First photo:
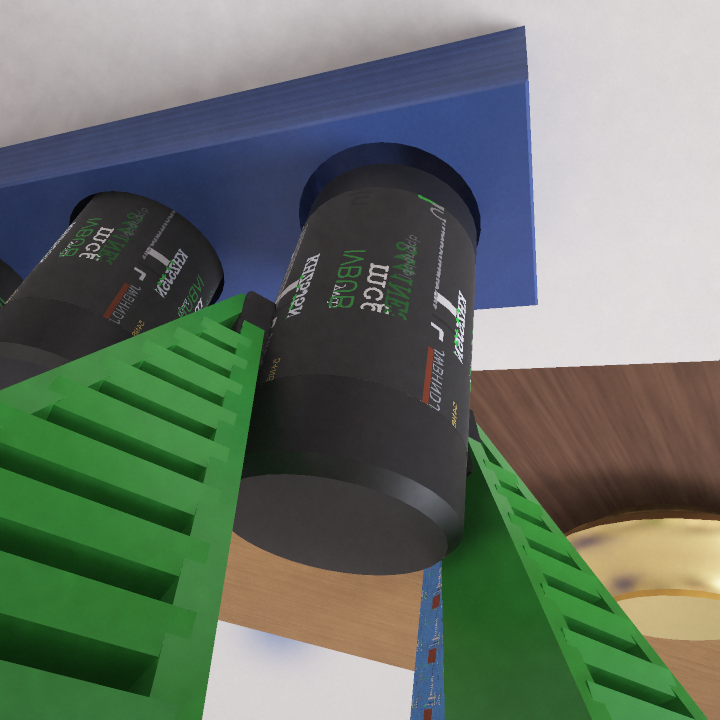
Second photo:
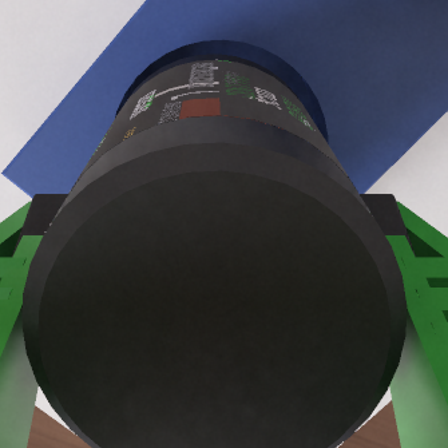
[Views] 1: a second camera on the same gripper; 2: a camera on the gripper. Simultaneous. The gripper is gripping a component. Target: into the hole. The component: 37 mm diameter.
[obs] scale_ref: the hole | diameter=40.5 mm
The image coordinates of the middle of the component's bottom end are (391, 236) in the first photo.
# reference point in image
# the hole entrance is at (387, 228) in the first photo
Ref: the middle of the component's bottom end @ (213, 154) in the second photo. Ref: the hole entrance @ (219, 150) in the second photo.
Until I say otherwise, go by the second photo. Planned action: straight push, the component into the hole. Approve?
Yes. It's lined up and straight, so push it straight in.
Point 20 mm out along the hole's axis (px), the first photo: (374, 290)
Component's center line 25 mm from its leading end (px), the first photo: (374, 316)
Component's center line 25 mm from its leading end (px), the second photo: (213, 197)
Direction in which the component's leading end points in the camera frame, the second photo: [0.00, -0.32, 0.95]
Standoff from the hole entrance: 2.0 mm
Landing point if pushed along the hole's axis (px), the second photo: (213, 152)
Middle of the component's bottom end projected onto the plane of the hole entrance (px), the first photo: (392, 230)
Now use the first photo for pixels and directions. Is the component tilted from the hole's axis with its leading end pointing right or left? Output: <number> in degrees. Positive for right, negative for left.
0
